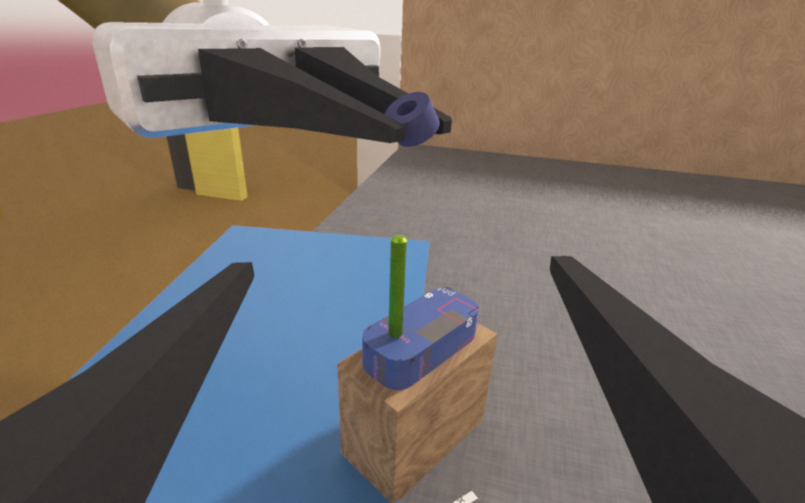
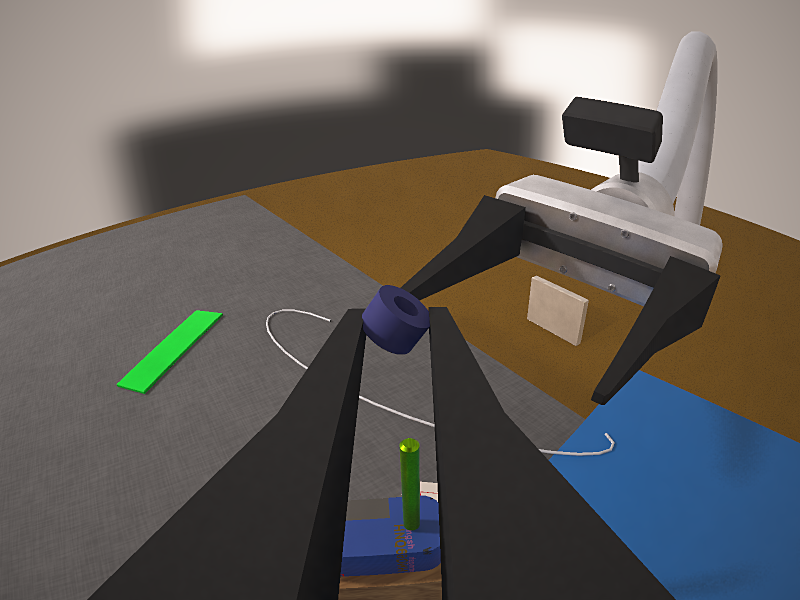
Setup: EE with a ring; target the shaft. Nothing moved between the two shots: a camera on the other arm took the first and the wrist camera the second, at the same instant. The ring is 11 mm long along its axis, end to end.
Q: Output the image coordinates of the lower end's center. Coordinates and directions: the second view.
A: (386, 333)
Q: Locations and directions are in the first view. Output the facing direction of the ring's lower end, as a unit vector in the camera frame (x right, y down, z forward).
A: [0.41, 0.58, 0.71]
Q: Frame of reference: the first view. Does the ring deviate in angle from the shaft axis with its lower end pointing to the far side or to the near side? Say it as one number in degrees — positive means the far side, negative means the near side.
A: 24
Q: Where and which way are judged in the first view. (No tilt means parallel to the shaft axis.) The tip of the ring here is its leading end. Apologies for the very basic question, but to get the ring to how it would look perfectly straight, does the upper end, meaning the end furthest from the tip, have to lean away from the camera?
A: Yes
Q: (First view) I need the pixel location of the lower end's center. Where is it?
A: (417, 130)
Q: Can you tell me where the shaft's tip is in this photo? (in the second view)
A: (409, 442)
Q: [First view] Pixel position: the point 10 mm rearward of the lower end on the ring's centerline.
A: (407, 110)
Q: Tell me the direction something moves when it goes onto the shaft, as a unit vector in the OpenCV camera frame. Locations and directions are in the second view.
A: [0.03, 0.88, 0.47]
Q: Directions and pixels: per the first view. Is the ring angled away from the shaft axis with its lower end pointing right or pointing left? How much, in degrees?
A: 25 degrees right
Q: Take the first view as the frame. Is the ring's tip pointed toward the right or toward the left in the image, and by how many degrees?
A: Toward the right, 25°
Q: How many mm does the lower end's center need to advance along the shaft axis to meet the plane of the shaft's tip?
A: 45.2 mm
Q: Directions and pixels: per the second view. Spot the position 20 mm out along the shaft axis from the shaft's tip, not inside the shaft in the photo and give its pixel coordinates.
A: (408, 400)
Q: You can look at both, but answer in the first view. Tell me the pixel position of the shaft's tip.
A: (398, 237)
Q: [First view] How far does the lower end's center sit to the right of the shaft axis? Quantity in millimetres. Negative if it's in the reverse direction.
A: 5.8
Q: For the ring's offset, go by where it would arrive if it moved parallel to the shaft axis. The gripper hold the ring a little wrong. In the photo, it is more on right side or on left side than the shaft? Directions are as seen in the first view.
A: Right side
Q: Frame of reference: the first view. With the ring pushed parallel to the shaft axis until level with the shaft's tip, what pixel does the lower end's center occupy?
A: (412, 235)
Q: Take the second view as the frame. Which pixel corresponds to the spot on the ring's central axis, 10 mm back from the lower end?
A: (404, 308)
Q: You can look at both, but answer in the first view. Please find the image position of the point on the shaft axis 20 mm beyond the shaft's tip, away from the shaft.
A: (400, 193)
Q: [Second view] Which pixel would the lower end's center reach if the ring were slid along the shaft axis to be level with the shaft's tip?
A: (392, 439)
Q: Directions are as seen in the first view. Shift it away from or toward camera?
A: Toward
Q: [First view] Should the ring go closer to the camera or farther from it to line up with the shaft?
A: Closer
